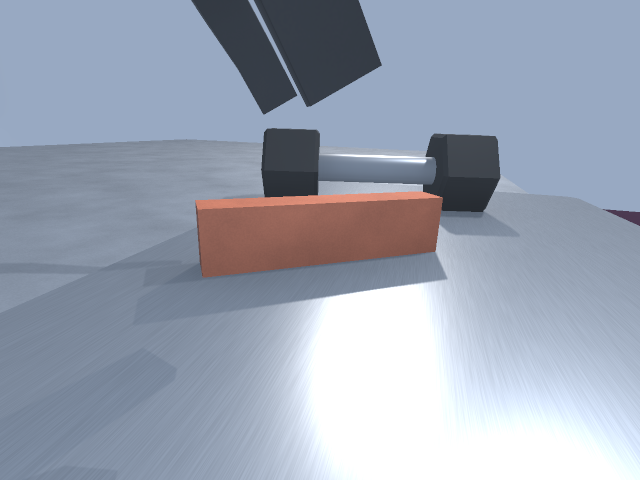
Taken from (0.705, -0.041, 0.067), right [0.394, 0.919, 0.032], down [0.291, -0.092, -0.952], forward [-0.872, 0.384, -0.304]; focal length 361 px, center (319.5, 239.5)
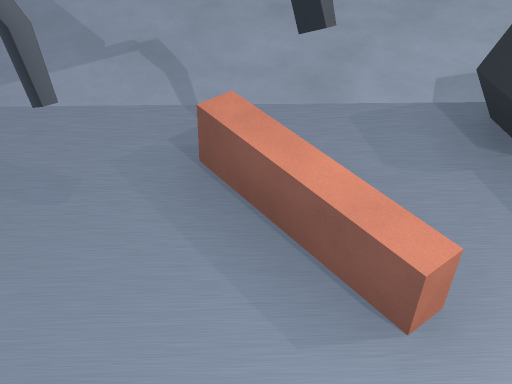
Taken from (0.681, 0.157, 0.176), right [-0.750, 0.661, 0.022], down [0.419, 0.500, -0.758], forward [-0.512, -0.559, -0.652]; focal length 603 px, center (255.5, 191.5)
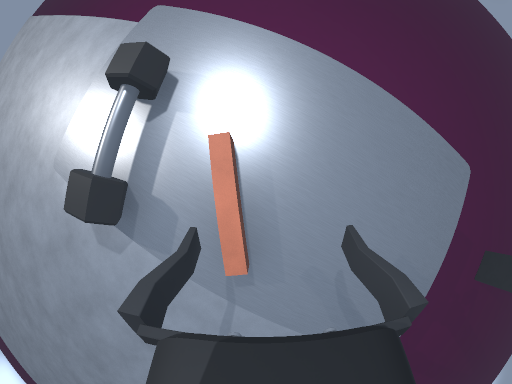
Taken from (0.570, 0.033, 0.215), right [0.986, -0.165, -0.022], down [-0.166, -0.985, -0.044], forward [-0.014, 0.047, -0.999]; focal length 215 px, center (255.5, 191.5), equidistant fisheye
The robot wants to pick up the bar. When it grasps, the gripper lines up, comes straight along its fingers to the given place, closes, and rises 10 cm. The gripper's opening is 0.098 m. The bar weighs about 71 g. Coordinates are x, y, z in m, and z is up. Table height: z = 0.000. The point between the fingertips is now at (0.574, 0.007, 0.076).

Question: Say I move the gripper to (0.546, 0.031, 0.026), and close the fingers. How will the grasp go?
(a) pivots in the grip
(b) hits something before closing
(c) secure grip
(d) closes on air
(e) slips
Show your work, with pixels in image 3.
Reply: Open fingertips: (181, 208) and (289, 207)
Their height above the table: 0.026 m
Way in: clear.
The fingers overlap it by 0.012 m from their tips.
Width at the pads: 0.021 m
Once gripped, the pads press on it head-on.
Weight: about 71 g
Center of mass: (229, 204)
The pads can hold that.
Answer: c

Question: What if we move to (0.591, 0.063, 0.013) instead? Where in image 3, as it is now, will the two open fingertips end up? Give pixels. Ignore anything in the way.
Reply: (225, 166) and (326, 166)

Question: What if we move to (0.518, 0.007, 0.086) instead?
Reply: (124, 248) and (263, 256)

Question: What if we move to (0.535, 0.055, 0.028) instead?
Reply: (166, 184) and (272, 182)

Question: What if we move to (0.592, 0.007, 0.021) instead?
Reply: (234, 225) and (339, 223)
